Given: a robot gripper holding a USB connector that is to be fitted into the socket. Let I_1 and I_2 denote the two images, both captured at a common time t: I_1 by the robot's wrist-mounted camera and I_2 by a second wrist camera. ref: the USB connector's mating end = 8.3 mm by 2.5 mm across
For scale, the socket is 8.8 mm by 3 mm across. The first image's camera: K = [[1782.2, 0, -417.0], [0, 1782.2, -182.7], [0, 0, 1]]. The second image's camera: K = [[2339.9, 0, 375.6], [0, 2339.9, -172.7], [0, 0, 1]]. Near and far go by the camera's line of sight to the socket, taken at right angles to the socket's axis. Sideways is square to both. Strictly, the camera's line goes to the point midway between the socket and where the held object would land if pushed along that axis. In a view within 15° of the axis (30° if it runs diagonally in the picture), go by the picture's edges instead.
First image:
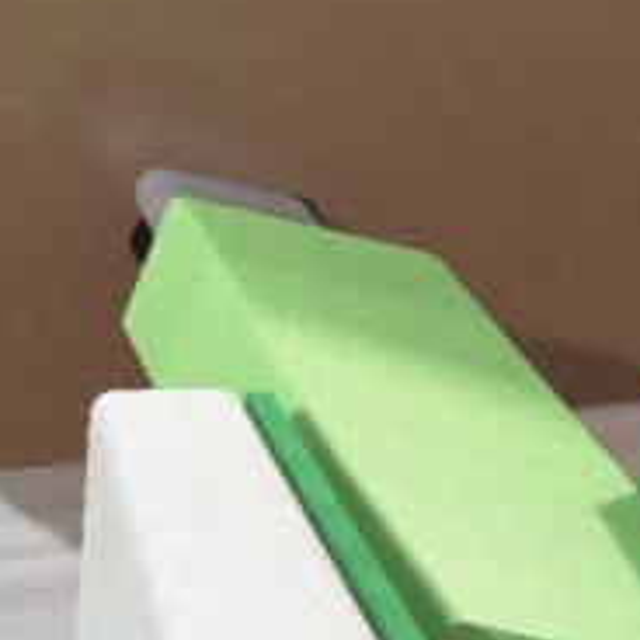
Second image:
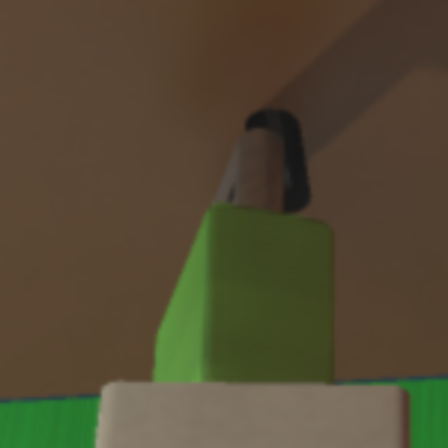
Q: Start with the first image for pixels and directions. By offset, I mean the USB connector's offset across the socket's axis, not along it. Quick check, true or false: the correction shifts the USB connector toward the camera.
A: False
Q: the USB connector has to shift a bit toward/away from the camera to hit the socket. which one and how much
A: away, 2 mm
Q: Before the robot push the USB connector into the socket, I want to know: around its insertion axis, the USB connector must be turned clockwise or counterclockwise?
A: Counterclockwise
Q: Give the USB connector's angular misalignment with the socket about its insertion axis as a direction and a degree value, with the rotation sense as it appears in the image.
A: clockwise 22 deg
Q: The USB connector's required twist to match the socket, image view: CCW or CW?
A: CCW
